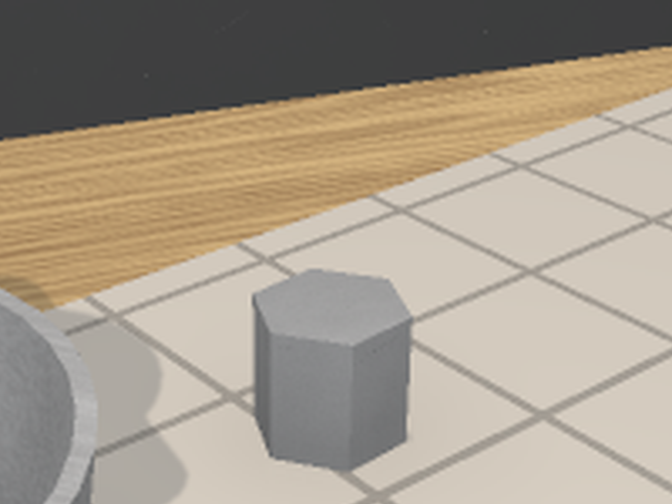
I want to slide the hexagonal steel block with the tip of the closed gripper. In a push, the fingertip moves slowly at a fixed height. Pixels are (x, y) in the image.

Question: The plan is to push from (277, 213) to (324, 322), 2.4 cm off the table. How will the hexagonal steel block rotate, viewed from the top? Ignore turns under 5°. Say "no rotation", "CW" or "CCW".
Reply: no rotation
